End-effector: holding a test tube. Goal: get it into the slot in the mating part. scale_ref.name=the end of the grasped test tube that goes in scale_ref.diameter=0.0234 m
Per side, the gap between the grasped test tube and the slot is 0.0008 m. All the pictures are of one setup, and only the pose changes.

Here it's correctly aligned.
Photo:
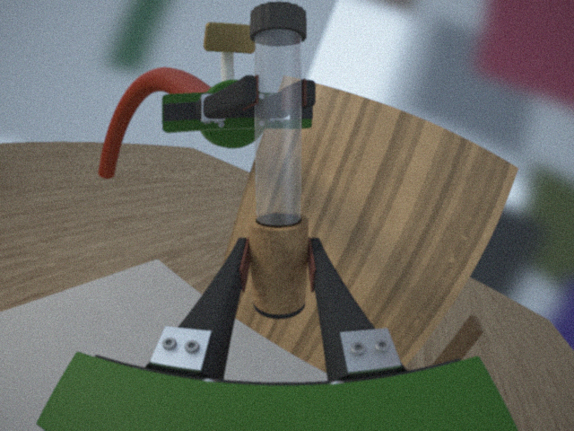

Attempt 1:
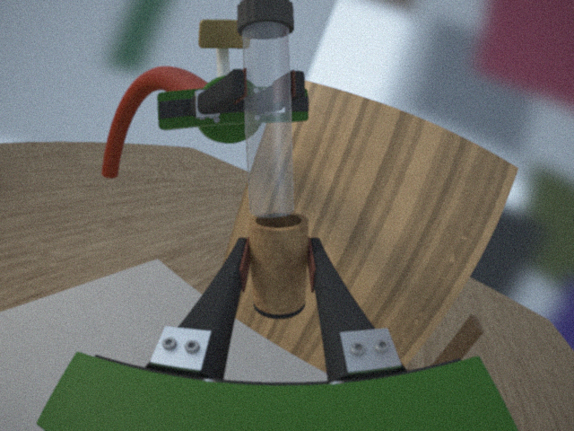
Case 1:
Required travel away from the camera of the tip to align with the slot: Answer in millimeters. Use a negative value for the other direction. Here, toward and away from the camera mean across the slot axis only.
-1
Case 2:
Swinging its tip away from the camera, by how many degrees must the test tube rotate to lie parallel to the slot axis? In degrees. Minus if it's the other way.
-1
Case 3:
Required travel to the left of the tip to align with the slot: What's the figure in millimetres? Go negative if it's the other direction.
-4
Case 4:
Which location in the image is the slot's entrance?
[278, 220]
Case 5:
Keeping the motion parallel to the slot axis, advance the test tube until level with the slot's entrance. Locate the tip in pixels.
[272, 219]

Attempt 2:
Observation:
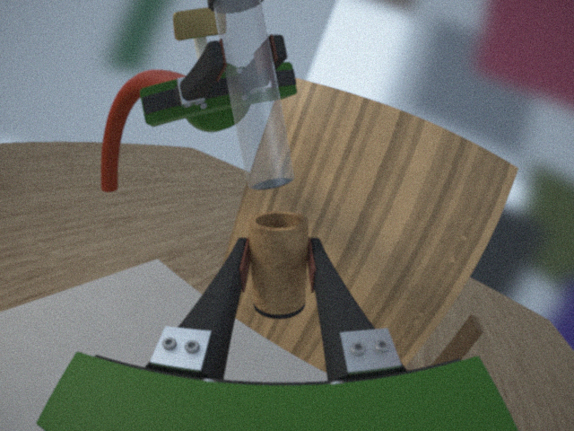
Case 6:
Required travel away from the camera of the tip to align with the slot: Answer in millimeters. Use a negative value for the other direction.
4
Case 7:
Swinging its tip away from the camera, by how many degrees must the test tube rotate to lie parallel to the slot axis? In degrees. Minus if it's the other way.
-3
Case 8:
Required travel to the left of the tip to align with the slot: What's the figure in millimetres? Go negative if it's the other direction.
-3
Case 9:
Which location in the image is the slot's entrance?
[278, 220]
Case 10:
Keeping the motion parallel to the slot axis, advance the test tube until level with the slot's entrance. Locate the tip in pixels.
[272, 222]

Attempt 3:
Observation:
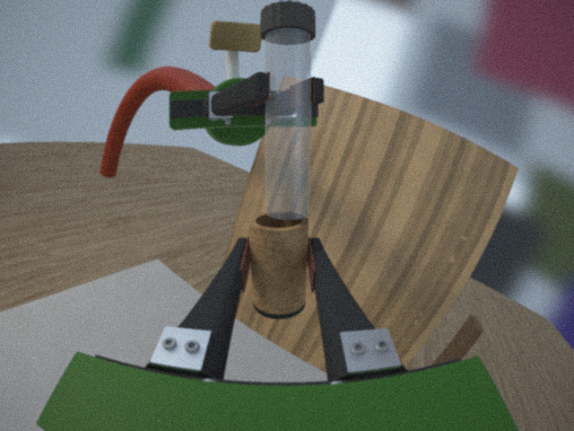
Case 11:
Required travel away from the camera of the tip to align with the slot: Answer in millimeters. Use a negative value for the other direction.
-3
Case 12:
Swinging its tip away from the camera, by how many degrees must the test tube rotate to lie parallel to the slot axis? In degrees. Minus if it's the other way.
0
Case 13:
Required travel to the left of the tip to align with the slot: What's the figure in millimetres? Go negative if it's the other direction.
5
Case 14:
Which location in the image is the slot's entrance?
[278, 220]
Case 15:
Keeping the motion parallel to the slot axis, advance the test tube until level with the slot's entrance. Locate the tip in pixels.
[287, 218]

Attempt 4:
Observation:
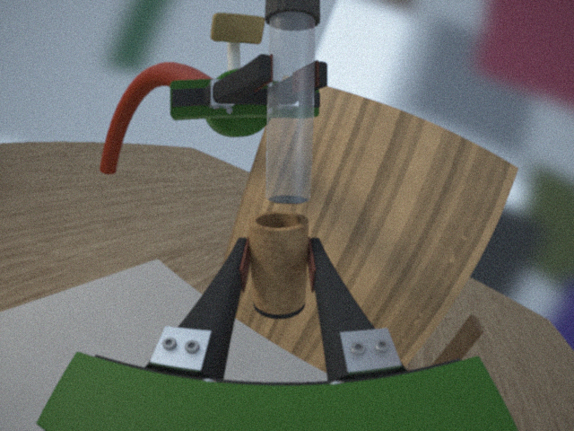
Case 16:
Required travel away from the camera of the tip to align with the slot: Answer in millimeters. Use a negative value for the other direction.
-1
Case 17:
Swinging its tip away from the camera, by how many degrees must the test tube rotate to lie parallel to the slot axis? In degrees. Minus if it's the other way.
0
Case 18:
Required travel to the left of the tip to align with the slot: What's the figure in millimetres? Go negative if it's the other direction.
5
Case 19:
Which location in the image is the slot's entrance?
[278, 220]
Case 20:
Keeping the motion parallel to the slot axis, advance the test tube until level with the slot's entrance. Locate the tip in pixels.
[287, 219]

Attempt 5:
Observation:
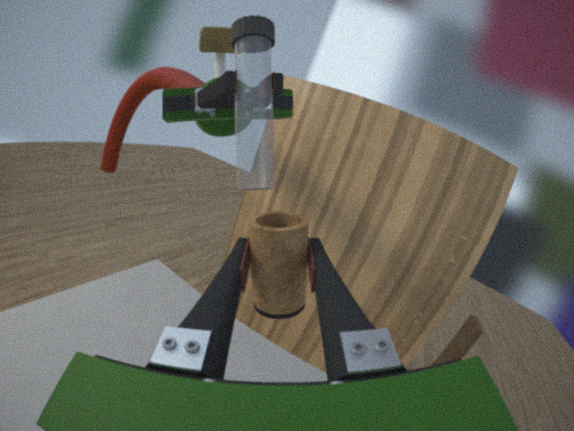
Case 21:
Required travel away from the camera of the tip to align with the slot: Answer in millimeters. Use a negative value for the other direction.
-25
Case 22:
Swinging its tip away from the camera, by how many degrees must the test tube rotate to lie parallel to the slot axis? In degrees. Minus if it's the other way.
8
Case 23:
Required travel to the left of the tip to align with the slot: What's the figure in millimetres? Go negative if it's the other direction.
-12
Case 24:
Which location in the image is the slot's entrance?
[278, 220]
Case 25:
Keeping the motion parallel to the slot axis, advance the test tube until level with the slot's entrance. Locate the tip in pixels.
[257, 207]

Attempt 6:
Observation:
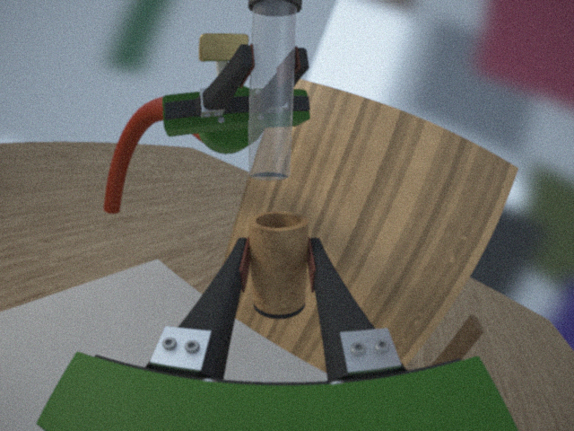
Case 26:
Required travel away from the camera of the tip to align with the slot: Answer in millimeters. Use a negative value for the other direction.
-14
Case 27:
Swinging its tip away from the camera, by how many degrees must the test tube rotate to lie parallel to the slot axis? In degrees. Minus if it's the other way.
-6
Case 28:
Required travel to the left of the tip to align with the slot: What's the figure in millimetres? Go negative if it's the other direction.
-5
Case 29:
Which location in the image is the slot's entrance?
[278, 220]
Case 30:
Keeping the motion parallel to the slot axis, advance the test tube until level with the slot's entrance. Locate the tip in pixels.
[269, 212]

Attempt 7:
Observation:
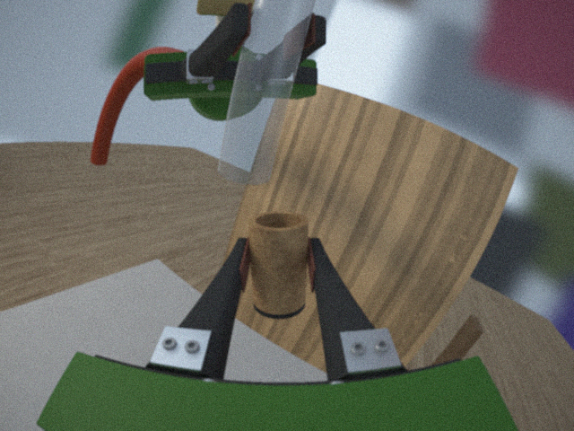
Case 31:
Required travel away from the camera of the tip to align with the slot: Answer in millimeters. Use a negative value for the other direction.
18
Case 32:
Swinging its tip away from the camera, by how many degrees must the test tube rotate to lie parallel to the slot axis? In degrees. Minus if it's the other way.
-11
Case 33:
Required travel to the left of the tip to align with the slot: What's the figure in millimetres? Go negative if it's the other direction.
-17
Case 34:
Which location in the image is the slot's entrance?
[278, 220]
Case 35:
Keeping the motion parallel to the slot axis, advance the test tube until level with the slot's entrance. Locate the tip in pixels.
[245, 232]
